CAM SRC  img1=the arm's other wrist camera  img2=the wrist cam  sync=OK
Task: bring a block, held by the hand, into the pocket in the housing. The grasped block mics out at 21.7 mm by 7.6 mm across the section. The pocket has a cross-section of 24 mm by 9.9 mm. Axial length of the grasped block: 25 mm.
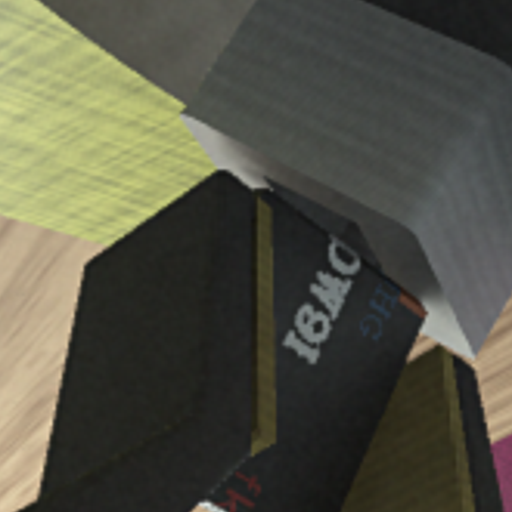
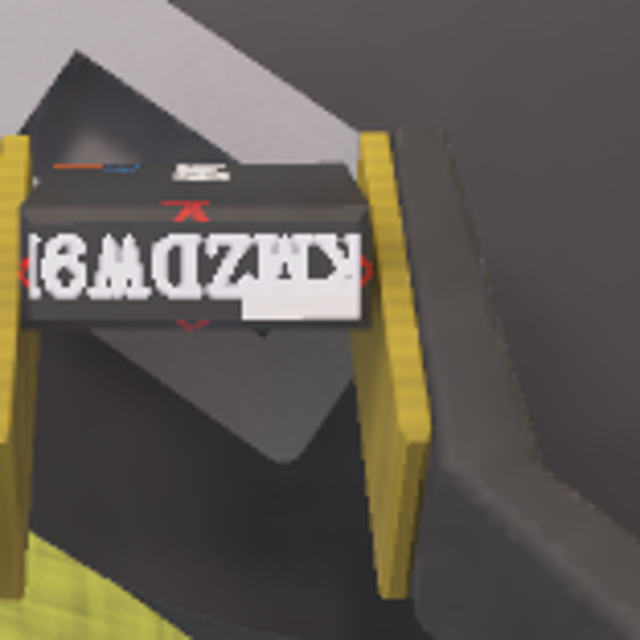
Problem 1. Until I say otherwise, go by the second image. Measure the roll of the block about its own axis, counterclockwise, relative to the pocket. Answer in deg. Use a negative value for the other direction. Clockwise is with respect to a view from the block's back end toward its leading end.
35
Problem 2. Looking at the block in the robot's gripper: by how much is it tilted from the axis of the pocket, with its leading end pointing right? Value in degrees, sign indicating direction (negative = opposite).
2
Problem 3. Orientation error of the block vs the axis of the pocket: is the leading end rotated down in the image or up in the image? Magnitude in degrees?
8° up
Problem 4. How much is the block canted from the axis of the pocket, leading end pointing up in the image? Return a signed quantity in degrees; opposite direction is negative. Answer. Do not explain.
8
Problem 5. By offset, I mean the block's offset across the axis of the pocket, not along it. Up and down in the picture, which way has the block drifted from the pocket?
Down
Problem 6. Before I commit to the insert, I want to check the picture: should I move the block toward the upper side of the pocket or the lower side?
Move it toward the upper side in the picture.
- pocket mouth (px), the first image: (337, 246)
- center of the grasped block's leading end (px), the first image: (326, 244)
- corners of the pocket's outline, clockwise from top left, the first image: (261, 174), (356, 222), (406, 310), (322, 265)
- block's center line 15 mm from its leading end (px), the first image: (255, 393)
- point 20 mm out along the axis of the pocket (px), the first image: (222, 433)
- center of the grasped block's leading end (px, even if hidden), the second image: (199, 213)
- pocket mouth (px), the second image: (169, 192)
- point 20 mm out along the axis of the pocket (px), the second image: (171, 190)
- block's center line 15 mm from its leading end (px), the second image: (196, 244)
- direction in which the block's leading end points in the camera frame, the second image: [0.05, 0.01, 1.00]
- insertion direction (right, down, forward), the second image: [0.01, 0.14, 0.99]
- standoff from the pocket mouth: 0.9 mm
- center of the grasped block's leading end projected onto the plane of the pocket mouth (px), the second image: (199, 213)
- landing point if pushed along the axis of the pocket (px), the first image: (331, 235)
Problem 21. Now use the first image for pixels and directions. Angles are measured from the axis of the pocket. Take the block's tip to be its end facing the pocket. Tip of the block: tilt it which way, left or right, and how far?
6° to the right
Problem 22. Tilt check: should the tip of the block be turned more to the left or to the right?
right
